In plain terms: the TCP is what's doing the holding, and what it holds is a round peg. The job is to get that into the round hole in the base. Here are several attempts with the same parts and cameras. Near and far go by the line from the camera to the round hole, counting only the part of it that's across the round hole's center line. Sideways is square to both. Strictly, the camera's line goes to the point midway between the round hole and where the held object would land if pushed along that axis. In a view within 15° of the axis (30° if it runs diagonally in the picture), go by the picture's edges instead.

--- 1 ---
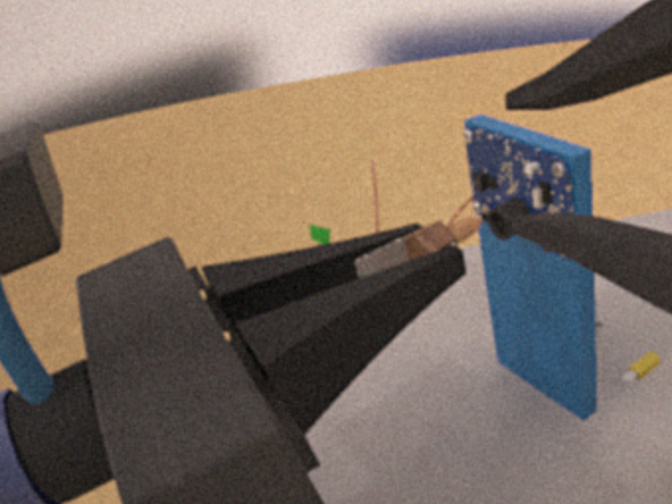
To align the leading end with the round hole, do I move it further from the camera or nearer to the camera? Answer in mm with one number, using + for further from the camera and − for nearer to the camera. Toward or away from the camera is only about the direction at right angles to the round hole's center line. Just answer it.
4.6
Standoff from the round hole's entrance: 10.6 mm

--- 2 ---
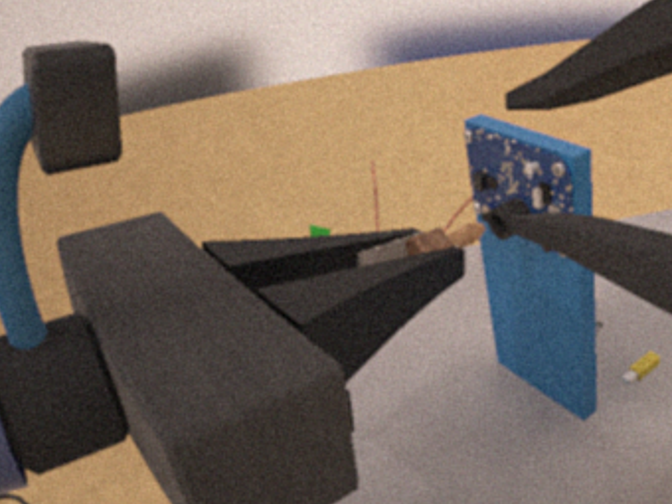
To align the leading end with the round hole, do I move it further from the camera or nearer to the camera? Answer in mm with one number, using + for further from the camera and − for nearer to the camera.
-1.1
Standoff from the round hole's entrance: 7.8 mm

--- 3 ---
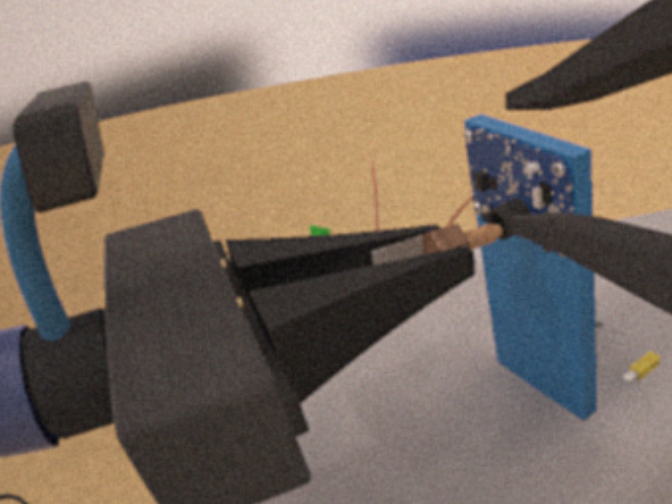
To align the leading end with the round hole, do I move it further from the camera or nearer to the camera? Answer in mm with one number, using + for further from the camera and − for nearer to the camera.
0.4
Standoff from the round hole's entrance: 0.4 mm

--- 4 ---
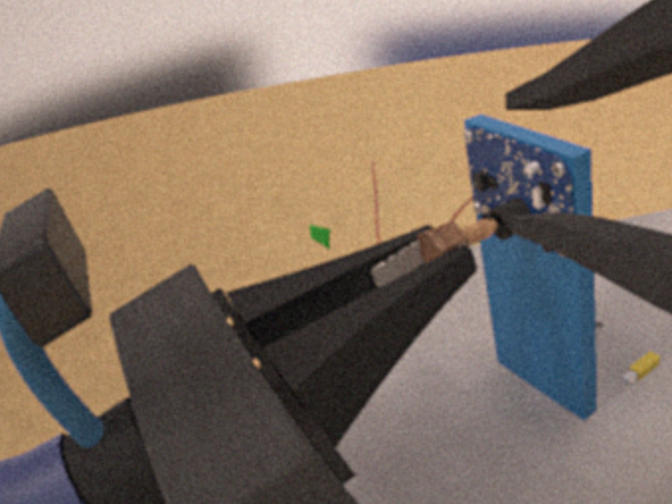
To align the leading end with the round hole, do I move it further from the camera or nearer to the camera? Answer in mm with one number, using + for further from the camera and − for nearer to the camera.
0.9
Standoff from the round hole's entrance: 2.1 mm

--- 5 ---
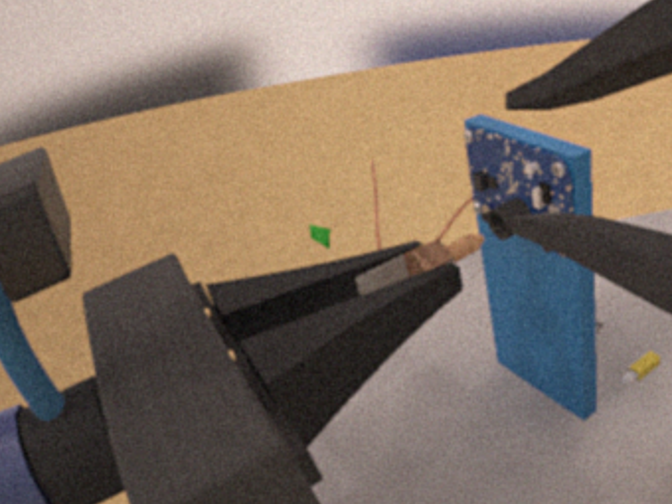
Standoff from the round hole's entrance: 11.5 mm

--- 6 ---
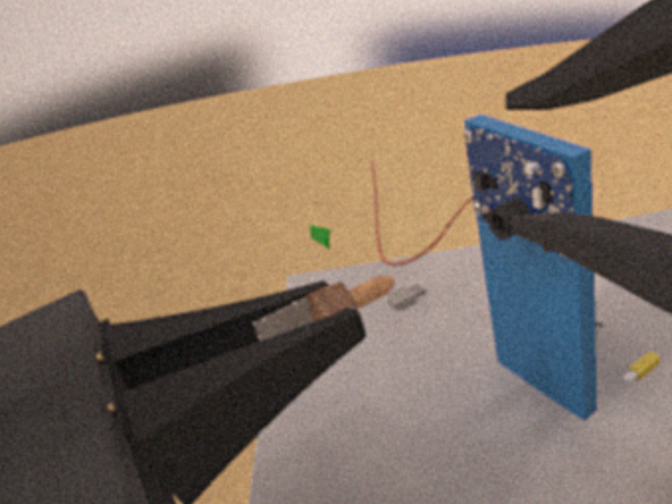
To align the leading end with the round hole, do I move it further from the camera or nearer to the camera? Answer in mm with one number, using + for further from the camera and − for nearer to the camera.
0.0
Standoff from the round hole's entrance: 62.2 mm

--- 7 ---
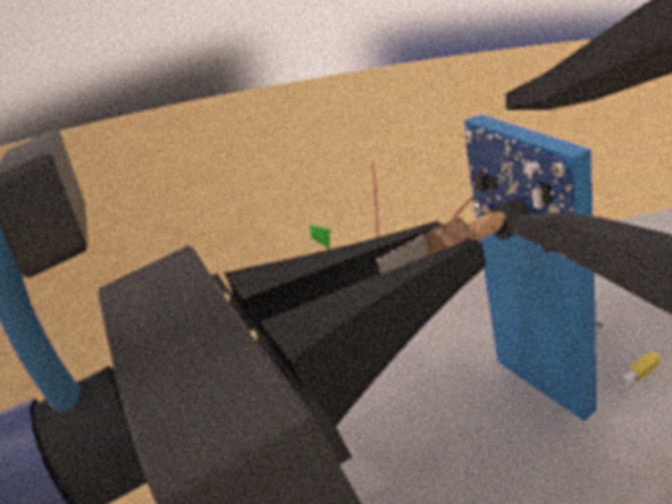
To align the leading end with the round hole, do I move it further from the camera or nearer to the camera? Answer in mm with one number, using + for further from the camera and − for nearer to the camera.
9.6
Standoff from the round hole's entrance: 1.2 mm

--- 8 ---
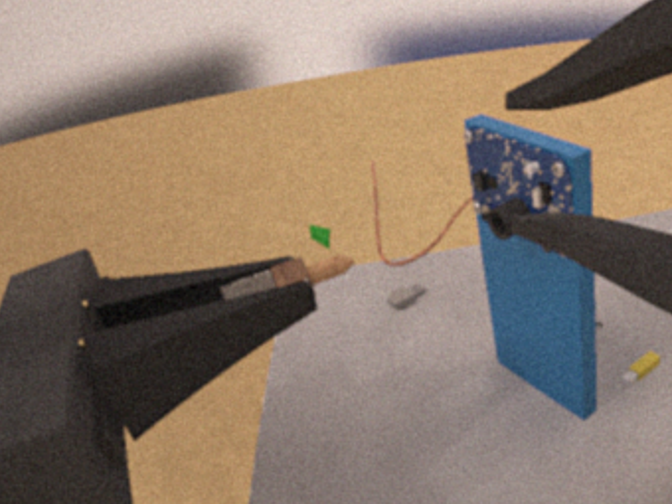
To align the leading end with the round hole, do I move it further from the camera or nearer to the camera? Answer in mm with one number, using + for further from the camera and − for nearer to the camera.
-24.2
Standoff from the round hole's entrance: 67.7 mm
